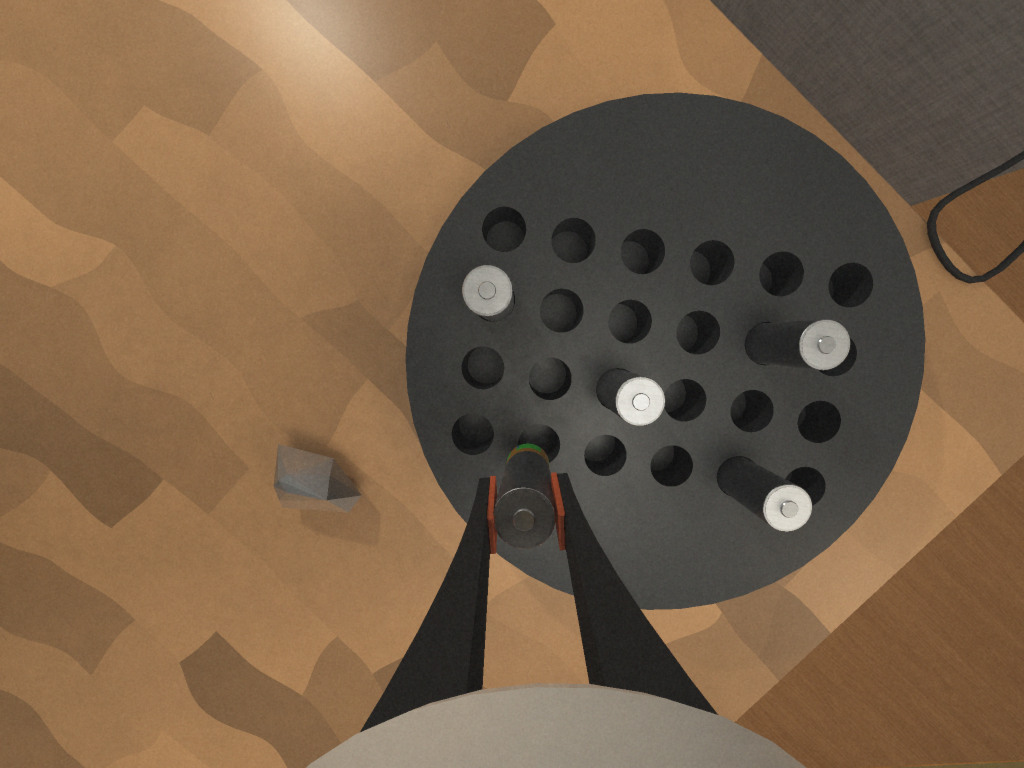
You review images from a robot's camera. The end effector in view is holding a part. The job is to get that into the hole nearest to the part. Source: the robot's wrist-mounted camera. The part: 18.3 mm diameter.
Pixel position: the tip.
[527, 464]
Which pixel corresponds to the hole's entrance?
[539, 444]
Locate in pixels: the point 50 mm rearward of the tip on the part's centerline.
[525, 502]
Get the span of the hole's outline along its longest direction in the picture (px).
42 px
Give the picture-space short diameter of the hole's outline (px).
41 px
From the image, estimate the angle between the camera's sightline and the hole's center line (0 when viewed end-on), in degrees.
13°
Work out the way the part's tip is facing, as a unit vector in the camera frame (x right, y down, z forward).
[0.05, -0.07, 1.00]
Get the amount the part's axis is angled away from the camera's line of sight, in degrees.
14°
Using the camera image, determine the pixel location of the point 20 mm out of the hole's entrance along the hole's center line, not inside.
[541, 456]
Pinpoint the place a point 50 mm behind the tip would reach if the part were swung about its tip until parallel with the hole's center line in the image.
[530, 506]
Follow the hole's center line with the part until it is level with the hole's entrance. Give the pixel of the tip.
[527, 456]
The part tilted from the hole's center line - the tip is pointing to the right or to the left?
Right
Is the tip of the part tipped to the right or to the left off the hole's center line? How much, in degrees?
Right, 2°
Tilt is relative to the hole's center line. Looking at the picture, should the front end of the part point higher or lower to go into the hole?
higher
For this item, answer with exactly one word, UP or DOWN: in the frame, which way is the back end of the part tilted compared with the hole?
UP
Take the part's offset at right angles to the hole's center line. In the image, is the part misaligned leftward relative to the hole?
Yes
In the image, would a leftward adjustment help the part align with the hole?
No
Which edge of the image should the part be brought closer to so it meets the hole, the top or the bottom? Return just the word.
top
